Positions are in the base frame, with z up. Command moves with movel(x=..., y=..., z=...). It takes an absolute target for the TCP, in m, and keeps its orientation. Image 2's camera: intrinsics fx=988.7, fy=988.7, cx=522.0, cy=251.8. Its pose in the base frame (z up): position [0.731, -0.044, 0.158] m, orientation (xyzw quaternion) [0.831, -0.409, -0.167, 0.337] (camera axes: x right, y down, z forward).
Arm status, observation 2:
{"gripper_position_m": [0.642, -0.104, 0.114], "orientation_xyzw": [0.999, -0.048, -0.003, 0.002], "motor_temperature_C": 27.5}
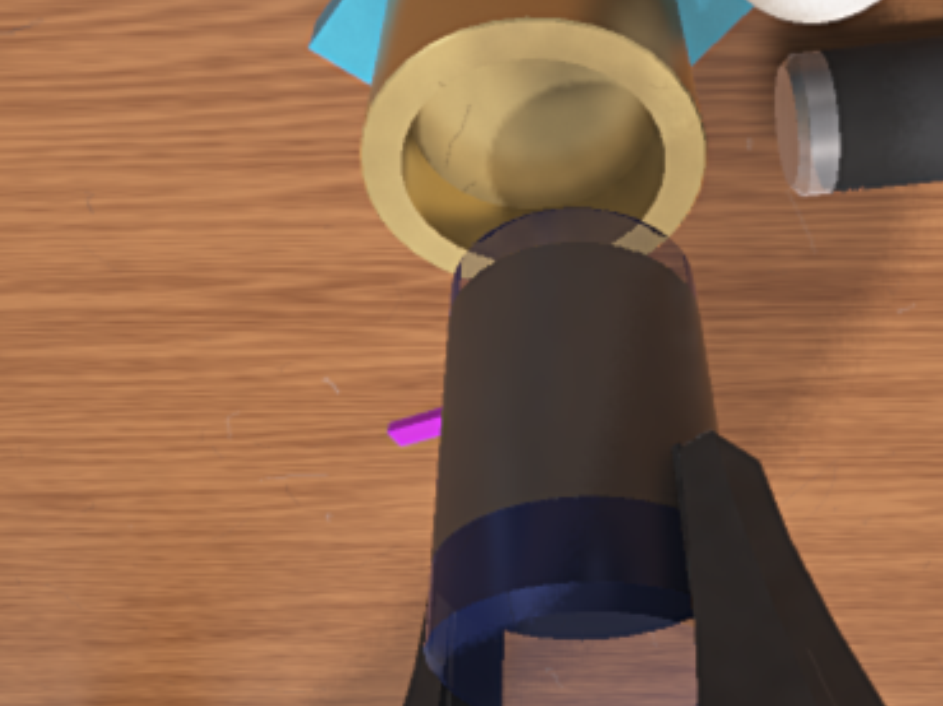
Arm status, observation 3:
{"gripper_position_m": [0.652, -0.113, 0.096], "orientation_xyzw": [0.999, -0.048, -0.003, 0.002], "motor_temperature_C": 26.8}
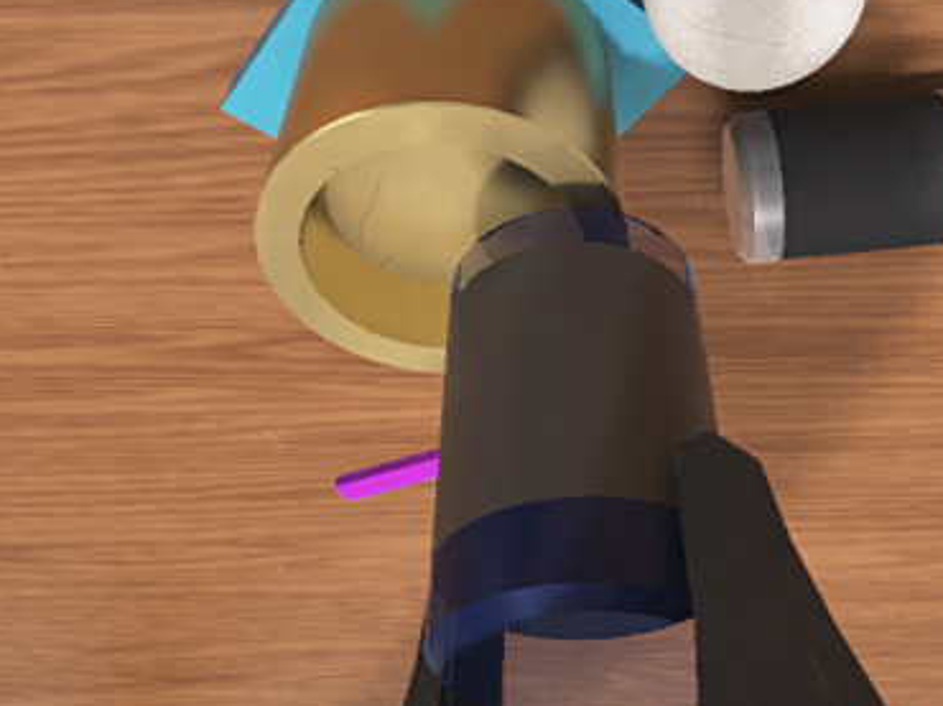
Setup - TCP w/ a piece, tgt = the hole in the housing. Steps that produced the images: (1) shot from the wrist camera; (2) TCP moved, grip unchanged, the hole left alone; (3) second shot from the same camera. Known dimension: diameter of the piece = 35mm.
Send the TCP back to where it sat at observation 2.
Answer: movel(x=0.642, y=-0.104, z=0.114)

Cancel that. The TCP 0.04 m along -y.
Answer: movel(x=0.652, y=-0.153, z=0.096)

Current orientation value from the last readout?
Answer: [0.999, -0.048, -0.003, 0.002]
